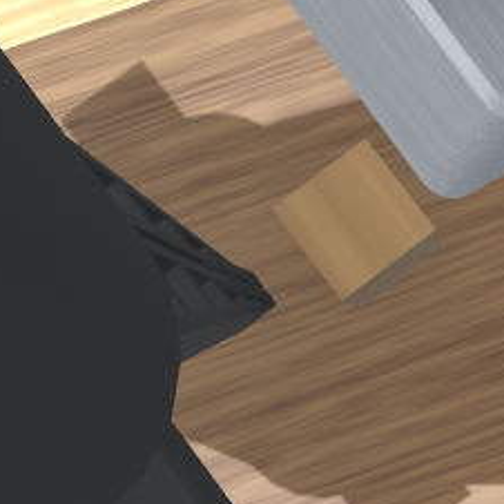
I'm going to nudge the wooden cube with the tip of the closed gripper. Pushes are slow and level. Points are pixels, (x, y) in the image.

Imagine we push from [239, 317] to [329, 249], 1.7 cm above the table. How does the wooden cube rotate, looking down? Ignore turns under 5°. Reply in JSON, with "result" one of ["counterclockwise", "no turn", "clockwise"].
{"result": "no turn"}
